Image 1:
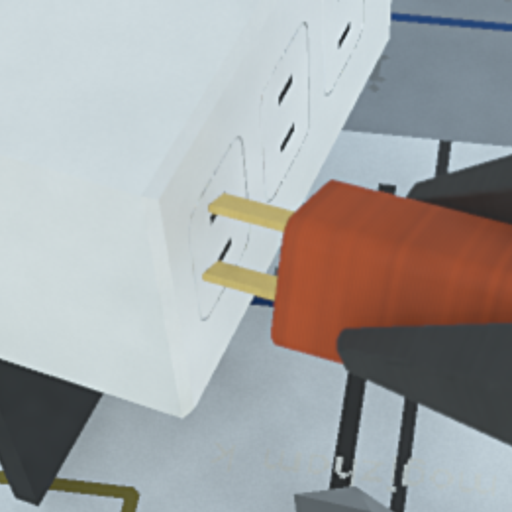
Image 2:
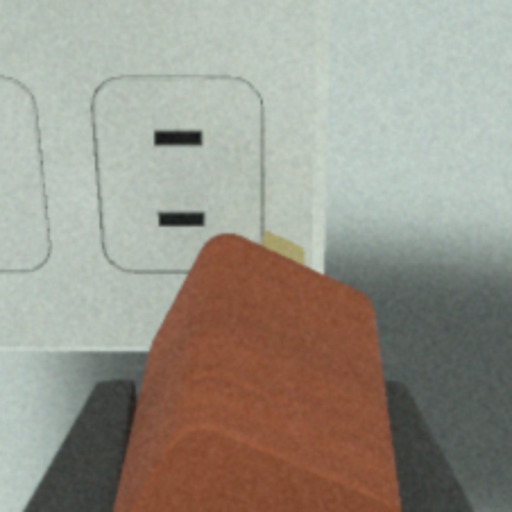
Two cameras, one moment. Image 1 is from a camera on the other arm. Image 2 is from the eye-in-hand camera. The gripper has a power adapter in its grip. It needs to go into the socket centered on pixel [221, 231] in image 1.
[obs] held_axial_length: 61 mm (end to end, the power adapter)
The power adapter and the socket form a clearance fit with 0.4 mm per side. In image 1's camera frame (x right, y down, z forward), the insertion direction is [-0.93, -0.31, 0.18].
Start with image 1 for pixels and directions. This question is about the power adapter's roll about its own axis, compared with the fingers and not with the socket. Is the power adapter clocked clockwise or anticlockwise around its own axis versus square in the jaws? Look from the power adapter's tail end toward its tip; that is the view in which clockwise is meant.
Clockwise

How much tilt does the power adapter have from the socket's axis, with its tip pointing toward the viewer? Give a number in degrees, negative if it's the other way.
-1

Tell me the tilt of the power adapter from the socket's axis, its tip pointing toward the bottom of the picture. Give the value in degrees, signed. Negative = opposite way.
1

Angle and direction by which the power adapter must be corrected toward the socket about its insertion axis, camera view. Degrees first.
27° counterclockwise

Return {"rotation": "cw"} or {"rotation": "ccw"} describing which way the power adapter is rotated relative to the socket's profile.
{"rotation": "cw"}

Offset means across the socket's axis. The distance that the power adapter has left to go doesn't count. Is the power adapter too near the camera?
Yes

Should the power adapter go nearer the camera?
No
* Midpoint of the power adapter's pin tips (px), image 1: (211,236)
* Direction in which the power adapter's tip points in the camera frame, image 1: [-0.94, -0.29, 0.20]
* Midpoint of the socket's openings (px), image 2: (180,179)
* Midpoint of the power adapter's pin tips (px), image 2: (263,275)
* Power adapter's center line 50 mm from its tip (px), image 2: (252,479)
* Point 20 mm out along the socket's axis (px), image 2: (168,232)
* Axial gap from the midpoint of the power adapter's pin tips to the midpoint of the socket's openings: 4.7 mm
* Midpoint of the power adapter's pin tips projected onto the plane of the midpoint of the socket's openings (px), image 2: (263,262)
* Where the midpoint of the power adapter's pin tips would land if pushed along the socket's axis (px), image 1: (186,229)

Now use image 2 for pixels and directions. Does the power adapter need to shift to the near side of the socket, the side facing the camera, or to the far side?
near

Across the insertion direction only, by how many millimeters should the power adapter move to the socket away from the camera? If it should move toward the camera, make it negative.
-12.0 mm

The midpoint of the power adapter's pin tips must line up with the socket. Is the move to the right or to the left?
Left

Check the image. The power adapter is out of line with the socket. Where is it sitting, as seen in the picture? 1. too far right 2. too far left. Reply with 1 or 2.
1
